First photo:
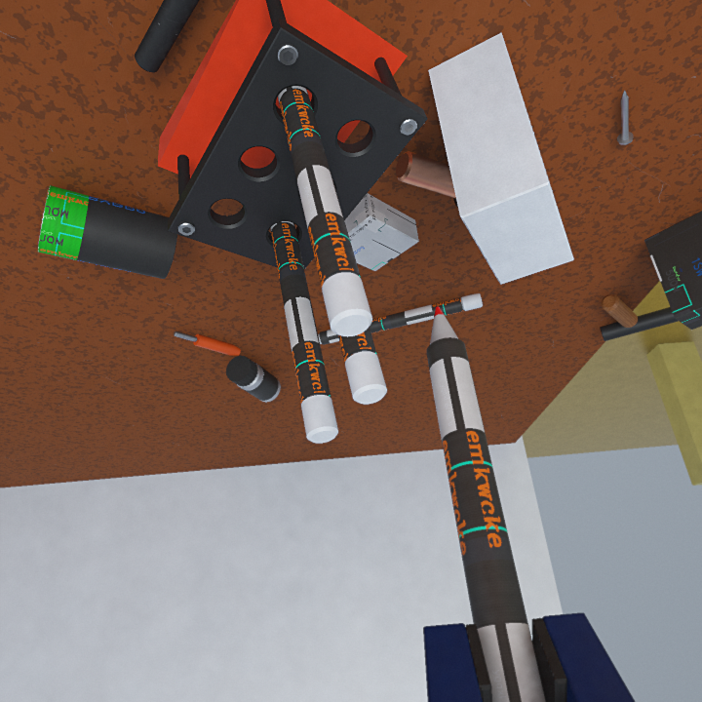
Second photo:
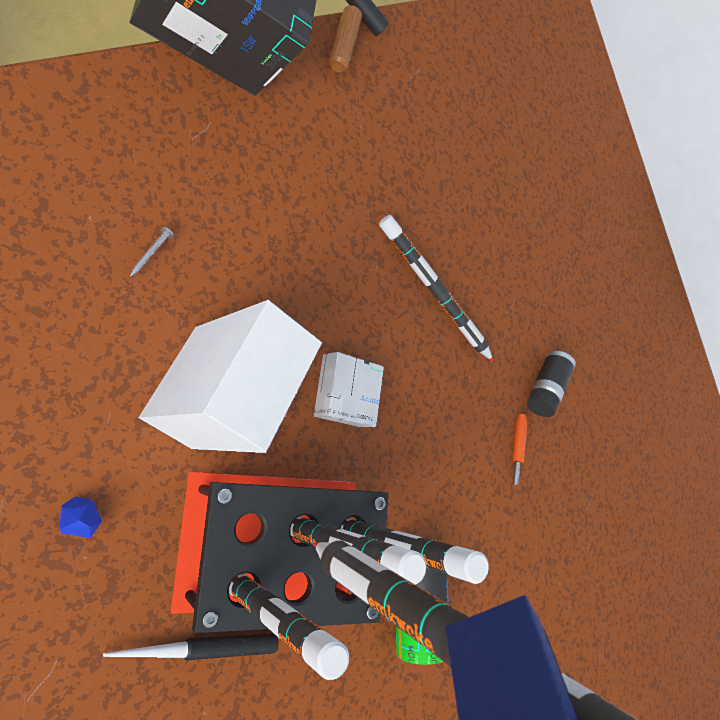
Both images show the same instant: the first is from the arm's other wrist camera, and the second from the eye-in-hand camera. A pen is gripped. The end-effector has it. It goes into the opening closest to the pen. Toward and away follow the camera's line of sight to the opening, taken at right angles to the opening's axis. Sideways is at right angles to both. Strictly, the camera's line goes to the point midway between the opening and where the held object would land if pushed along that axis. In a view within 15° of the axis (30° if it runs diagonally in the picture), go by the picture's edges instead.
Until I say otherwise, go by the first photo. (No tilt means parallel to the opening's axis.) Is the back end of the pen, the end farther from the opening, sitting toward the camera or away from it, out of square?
Toward the camera
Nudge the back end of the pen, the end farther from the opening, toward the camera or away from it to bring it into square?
Away from it
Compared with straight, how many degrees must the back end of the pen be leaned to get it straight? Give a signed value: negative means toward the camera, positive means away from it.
+4°
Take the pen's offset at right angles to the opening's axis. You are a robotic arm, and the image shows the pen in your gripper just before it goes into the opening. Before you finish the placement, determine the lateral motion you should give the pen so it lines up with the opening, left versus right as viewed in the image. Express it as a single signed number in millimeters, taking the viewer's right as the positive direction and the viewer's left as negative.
-6 mm
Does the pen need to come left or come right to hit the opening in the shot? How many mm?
Left, 6 mm
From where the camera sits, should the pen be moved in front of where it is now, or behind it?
in front
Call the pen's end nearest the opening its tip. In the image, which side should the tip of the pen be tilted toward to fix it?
Left
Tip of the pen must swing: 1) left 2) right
1
